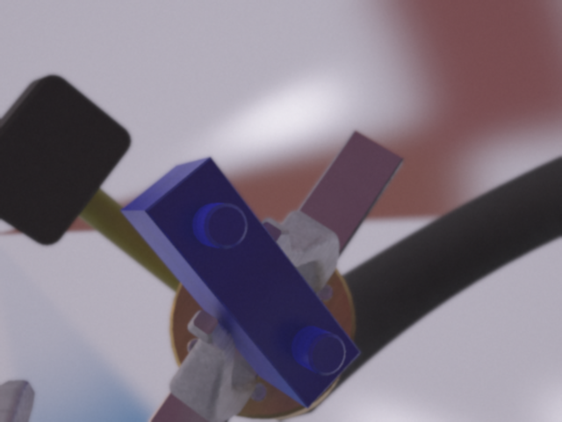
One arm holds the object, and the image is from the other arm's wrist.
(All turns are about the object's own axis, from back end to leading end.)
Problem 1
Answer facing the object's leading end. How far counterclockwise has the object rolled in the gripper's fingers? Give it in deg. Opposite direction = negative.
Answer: -12.6

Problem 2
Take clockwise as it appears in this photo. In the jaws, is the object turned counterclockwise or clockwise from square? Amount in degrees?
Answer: clockwise, 12.6°

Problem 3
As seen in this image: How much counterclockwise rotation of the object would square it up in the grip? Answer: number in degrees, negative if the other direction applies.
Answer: 12.6

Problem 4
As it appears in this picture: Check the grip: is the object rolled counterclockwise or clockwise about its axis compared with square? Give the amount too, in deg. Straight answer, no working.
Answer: clockwise, 12.6°
